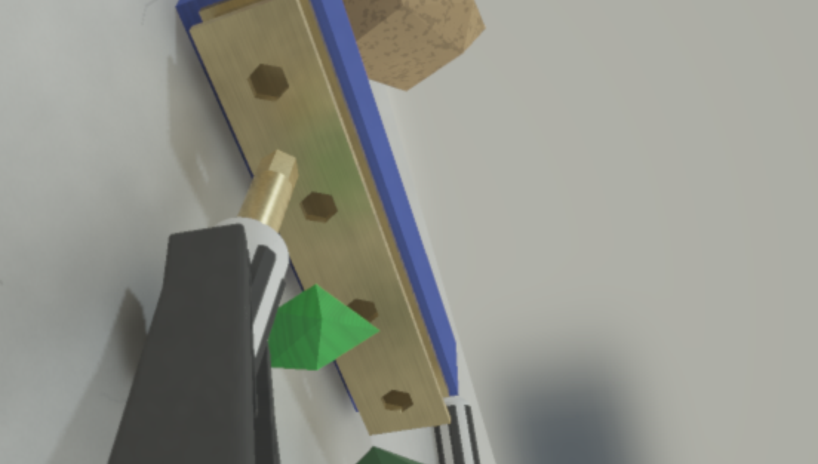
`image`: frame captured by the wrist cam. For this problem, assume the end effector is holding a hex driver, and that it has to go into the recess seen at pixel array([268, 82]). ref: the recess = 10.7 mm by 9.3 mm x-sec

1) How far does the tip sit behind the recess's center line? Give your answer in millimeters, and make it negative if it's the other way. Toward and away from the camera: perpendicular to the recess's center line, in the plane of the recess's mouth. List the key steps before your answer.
Tip at (280, 165), recess at (268, 82)
Gap along the axis ≈ 13.9 mm
Pushed straight in, it lands at (286, 138)
Its miss has a component of 49.2 px away from the viewer
Scale that way ≈ 3.62 px/mm
Offset = 49.2 / 3.62 = 13.6 mm
Answer: 13.6

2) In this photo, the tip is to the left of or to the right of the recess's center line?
right

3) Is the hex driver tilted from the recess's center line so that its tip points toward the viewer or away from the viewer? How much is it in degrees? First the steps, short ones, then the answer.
If it were straight, the hex driver would be seen about 31° from end-on
It's seen about 34° from end-on
Its back end leans 34 - 31 = 3° away from the viewer, so its tip points toward the viewer
Answer: toward, 3 degrees

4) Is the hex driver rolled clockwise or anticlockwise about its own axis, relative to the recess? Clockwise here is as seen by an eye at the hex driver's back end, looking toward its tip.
clockwise

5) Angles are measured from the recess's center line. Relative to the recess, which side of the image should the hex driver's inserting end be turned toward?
Left

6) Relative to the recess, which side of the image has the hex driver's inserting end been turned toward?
Right

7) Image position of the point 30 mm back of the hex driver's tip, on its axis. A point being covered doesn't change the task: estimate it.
(252, 238)

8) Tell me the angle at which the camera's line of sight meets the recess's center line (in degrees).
26 degrees

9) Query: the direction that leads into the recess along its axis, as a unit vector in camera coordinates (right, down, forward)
[0.18, -0.64, 0.75]

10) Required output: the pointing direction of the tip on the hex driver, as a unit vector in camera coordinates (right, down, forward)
[0.27, -0.66, 0.70]

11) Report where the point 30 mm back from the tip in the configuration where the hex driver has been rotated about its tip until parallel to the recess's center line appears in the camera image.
(264, 235)

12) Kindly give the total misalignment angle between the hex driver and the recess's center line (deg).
6 degrees
